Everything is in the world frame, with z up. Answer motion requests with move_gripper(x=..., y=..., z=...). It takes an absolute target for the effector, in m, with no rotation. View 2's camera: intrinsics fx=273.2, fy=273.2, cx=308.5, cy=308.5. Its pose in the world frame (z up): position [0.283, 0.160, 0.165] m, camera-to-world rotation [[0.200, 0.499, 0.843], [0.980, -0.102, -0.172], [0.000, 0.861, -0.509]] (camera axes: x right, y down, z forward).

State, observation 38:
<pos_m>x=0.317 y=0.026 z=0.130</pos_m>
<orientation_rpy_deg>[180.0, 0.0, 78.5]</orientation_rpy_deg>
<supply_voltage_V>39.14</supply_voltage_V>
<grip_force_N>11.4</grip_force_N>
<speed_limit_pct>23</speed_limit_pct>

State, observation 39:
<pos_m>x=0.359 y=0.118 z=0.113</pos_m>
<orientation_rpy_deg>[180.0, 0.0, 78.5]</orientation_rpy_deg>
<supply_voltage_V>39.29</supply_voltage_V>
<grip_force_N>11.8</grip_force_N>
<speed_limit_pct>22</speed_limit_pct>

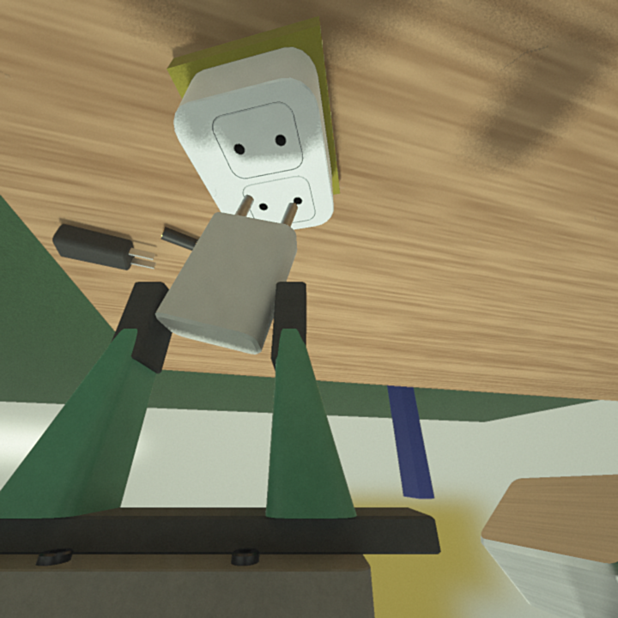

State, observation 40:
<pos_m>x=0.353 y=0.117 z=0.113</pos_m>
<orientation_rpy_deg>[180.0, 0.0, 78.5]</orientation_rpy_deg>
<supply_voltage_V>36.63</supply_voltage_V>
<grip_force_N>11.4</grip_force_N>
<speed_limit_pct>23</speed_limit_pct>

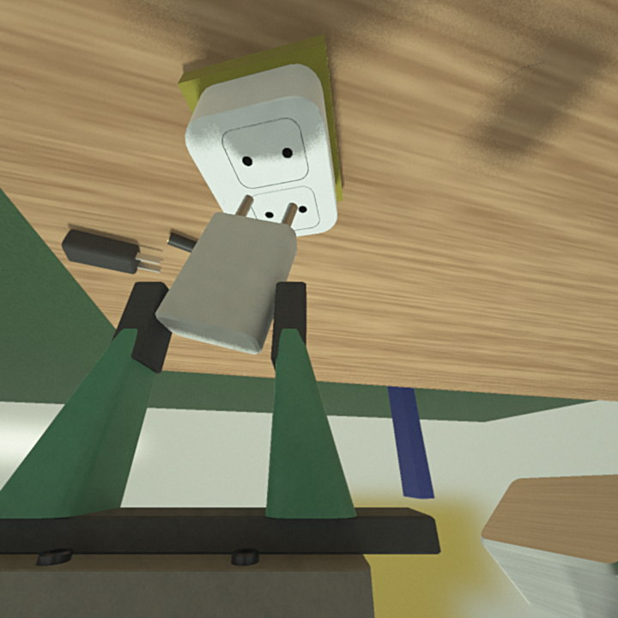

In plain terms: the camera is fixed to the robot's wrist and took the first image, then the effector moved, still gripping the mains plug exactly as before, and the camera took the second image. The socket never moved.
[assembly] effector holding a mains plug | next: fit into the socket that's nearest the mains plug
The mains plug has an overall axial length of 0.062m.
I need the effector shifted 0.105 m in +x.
move_gripper(x=0.458, y=0.117, z=0.113)
